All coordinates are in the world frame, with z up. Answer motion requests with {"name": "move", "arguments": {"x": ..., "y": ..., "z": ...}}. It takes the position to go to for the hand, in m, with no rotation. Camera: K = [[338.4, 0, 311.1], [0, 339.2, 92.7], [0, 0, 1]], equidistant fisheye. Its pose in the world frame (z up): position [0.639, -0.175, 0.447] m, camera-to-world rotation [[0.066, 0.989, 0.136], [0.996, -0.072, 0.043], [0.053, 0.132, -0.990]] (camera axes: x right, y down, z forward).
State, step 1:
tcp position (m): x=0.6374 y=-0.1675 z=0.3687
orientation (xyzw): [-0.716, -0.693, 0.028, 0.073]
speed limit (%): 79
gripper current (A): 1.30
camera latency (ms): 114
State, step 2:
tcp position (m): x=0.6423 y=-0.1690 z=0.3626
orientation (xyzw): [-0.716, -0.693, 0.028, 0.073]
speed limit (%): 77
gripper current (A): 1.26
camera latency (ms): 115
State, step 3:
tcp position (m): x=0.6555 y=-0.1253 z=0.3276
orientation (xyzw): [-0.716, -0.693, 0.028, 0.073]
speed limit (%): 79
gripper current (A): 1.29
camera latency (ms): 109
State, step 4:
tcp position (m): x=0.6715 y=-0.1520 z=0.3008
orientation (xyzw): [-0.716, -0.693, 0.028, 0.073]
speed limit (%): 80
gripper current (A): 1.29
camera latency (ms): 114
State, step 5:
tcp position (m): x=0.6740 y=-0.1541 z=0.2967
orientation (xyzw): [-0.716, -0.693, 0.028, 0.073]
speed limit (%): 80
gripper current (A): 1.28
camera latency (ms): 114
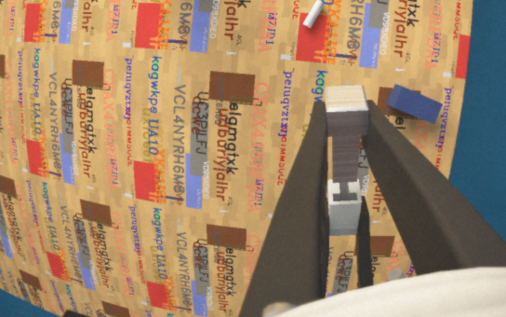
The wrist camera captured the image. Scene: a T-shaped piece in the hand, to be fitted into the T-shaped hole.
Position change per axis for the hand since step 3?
x=0.0185 y=-0.0288 z=-0.0309

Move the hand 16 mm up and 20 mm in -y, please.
{"name": "move", "arguments": {"x": 0.6740, "y": -0.1741, "z": 0.3127}}

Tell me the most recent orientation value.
[-0.716, -0.693, 0.028, 0.073]
